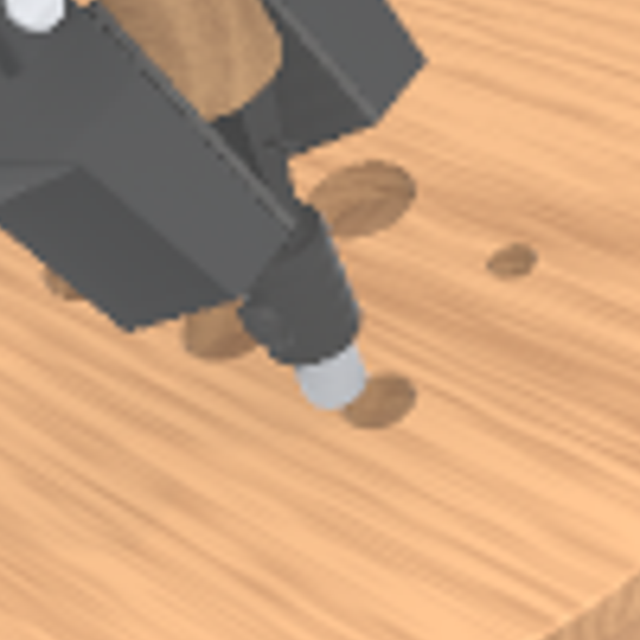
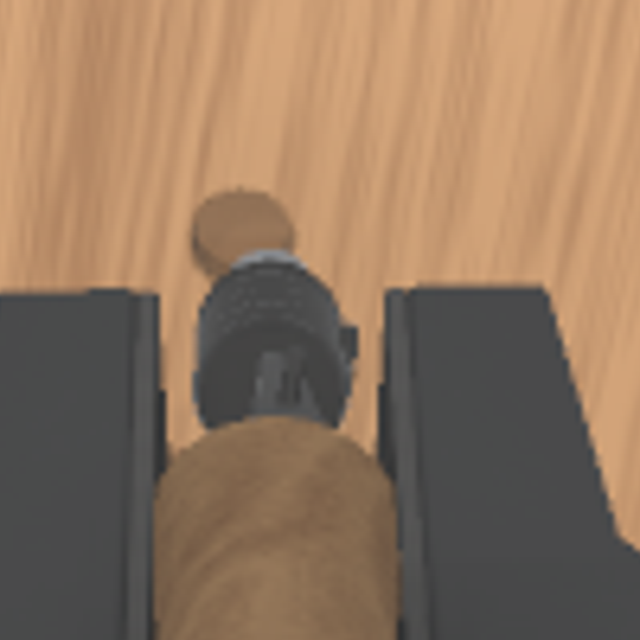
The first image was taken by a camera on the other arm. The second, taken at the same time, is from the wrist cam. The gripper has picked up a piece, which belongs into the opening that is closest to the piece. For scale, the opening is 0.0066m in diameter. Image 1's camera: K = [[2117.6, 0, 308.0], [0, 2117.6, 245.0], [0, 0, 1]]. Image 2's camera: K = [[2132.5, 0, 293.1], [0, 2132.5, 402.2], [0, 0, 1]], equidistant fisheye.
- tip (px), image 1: (336, 384)
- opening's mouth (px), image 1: (377, 398)
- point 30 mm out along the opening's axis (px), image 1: (286, 143)
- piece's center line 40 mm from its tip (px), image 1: (187, 28)
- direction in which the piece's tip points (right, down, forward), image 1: [0.29, 0.71, 0.64]
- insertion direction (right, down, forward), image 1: [0.26, 0.72, 0.65]
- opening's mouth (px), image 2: (241, 240)
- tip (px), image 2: (268, 290)
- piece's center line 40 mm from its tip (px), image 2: (275, 574)
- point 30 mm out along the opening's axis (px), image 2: (231, 405)
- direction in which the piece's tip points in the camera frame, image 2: [-0.02, -0.38, 0.92]
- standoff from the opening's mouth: 2.7 mm
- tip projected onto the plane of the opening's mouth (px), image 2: (268, 277)
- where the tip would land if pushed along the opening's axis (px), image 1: (344, 405)
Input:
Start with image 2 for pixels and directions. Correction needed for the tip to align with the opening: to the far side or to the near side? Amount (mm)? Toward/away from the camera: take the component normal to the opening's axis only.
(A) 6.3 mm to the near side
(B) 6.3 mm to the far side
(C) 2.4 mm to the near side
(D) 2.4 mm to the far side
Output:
C
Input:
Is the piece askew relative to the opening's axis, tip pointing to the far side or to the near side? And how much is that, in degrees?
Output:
near side, 1 degree
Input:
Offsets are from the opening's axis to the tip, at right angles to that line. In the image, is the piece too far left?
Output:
No
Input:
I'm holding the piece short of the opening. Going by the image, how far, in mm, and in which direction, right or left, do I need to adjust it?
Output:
1.9 mm, left
